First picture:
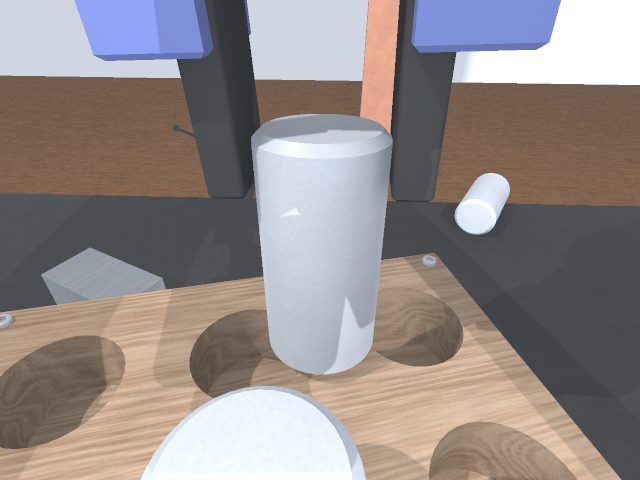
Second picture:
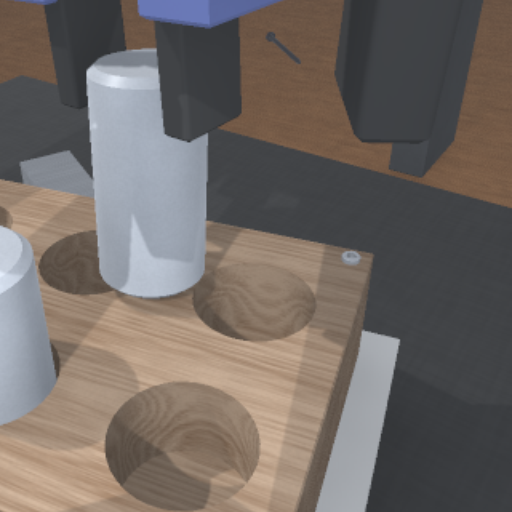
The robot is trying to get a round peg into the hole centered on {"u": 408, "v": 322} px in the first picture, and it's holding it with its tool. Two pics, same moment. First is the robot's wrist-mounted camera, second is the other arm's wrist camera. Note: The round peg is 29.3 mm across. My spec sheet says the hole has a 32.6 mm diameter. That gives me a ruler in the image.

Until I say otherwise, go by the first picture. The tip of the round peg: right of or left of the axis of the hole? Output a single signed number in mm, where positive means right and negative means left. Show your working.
Tip at (321, 337), hole at (408, 322)
Gap along the axis ≈ 2.9 mm
Pushed straight in, it lands at (321, 344)
Its miss has a component of 84.4 px left
Scale that way ≈ 3.36 px/mm
Offset = 84.4 / 3.36 = 25.1 mm
=> -25.1
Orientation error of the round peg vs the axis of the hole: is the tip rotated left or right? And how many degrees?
1° right
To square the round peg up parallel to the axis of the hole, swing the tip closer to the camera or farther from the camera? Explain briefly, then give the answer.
Tip at (321, 337)
50 mm back along its center line: (321, 170)
If it were straight, that would be at (324, 176)
The difference has a component of 7.0 px farther from the camera
At about 2.09 px/mm, that's 7.0 / 2.09 = 3.3 mm
Its top leans asin(3.3 / 50) = 4° that way, so its tip points closer to the camera
=> Farther
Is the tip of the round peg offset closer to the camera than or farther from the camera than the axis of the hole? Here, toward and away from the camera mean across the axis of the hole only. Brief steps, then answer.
The first picture: tip at (321, 337), hole at (408, 322)
The second picture: tip at (152, 271), hole at (253, 299)
Let g be the gap along the axis, d the offset away from the first picture's camera, and s the offset to the right in the first picture
s ≈ -25.1 mm
In the first picture it looks -10.4 mm out along the axis: 0.7 g + 0.7 d + 0.1 s = -10.4
In the second picture it looks -28.1 mm across the axis (right is positive): 0.65 d + 0.76 s = -28.1
Solving: g = 2.6 mm, d = -13.9 mm
=> Closer
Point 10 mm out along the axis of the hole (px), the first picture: (413, 298)
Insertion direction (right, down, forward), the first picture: [-0.01, 0.82, 0.57]
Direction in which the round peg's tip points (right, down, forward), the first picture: [0.00, 0.86, 0.51]
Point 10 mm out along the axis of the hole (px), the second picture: (254, 269)
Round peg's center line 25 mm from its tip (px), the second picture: (150, 192)
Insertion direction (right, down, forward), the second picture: [0.06, 0.85, 0.52]
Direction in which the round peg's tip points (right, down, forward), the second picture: [0.03, 0.88, 0.47]
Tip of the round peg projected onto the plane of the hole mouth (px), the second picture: (152, 279)
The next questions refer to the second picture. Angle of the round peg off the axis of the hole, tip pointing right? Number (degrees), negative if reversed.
-2
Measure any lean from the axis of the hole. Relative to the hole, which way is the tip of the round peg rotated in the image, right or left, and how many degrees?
Left, 2 degrees
